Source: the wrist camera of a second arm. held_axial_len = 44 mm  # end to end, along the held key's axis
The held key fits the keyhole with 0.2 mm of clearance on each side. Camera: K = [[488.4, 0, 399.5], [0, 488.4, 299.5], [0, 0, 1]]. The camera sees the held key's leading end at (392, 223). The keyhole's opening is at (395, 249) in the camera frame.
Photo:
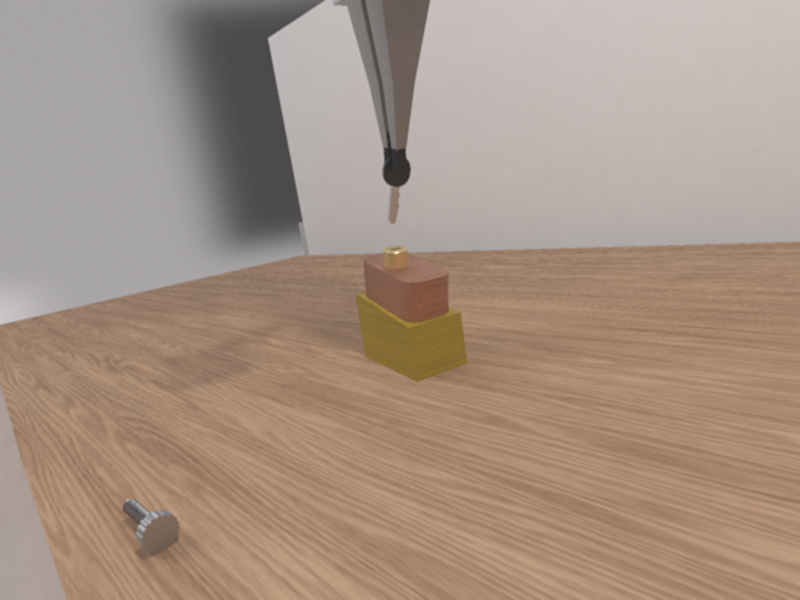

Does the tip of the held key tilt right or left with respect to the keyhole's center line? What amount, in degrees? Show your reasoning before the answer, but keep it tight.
Tip at (392, 223)
30 mm back along its center line: (396, 178)
If it were straight, that would be at (390, 178)
The difference has a component of 5.8 px right
At about 1.53 px/mm, that's 5.8 / 1.53 = 3.8 mm
Its rear end leans asin(3.8 / 30) = 7° that way, so its tip points left
Final answer: 7° left
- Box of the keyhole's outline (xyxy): [389, 247, 401, 250]
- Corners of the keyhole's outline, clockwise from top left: (389, 249), (399, 247), (401, 248), (391, 250)
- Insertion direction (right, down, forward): [0.04, 0.92, 0.38]
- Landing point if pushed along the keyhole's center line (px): (394, 249)
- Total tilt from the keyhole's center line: 8°
